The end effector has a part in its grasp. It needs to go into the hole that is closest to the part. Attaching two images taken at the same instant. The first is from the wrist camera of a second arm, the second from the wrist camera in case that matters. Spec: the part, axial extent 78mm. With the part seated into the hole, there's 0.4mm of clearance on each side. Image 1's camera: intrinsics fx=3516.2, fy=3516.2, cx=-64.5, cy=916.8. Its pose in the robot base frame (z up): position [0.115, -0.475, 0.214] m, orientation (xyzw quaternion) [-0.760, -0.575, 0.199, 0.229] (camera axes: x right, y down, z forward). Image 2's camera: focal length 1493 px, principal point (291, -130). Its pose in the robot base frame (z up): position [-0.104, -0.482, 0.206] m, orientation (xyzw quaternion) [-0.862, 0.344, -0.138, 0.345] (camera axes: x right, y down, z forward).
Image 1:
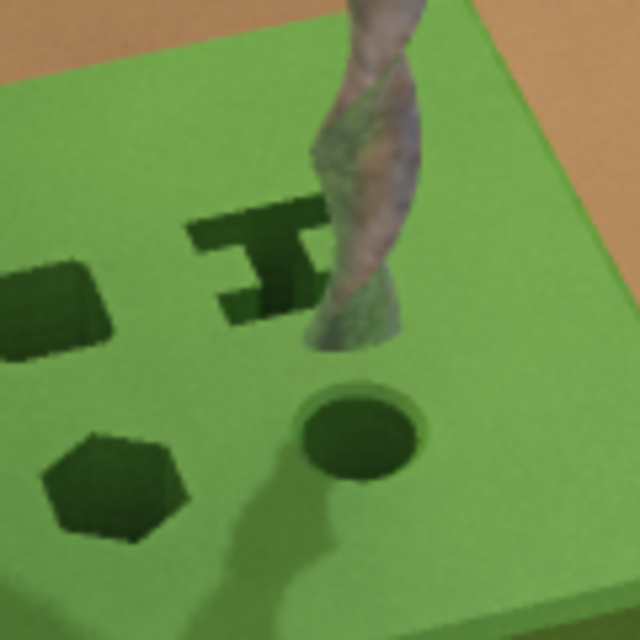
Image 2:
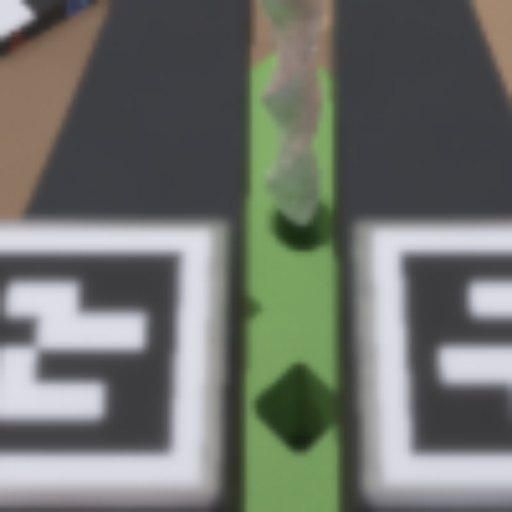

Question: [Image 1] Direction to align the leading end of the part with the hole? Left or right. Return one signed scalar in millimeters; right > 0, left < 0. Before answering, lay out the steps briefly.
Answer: Leading end at (351, 333), hole at (360, 431)
Gap along the axis ≈ 6.8 mm
Pushed straight in, it lands at (345, 406)
Its miss has a component of 16.5 px left
Scale that way ≈ 15.05 px/mm
Offset = 16.5 / 15.05 = 1.1 mm
Answer: 1.1

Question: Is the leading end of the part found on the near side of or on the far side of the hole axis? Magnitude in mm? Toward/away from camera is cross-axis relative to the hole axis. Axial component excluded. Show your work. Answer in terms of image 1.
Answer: Image 1: leading end at (351, 333), hole at (360, 431)
Image 2: leading end at (291, 204), hole at (304, 220)
Let g be the gap along the axis, d the offset away from image 1's camera, and s the offset to the right in image 1
s ≈ -1.1 mm
In image 1 it looks 6.3 mm out along the axis: 0.69 g + 0.73 d = 6.3
In image 2 it looks -1.6 mm across the axis (right is positive): -0.93 d - 0.37 s = -1.6
Solving: g = 6.8 mm, d = 2.2 mm
Answer: 2.2 mm to the far side
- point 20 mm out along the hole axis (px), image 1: (379, 208)
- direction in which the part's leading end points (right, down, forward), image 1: [0.04, 0.58, 0.82]
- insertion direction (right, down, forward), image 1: [0.04, 0.58, 0.82]
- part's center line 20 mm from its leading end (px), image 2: (291, 109)
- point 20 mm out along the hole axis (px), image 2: (305, 130)
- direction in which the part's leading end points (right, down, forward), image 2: [0.00, 0.69, 0.72]
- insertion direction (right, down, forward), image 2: [0.00, 0.69, 0.72]
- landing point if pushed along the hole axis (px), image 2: (291, 233)
